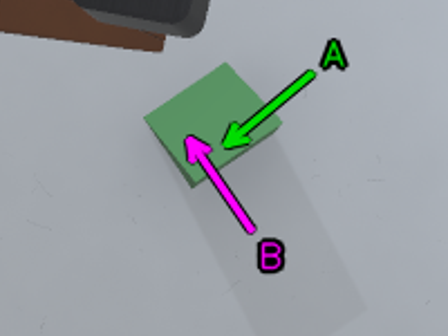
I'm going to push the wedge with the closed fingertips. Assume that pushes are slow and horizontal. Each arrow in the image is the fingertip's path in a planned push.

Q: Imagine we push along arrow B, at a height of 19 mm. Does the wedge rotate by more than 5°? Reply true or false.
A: true
